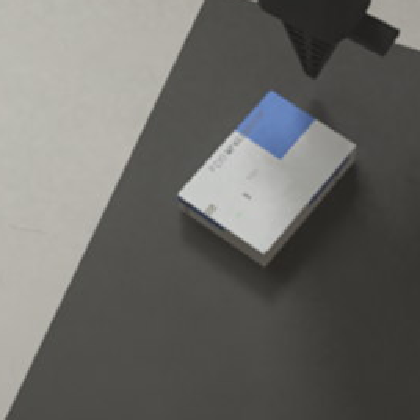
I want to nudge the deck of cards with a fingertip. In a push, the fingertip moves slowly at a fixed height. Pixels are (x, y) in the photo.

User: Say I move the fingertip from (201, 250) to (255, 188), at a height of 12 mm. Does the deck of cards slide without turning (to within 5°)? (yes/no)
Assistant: yes
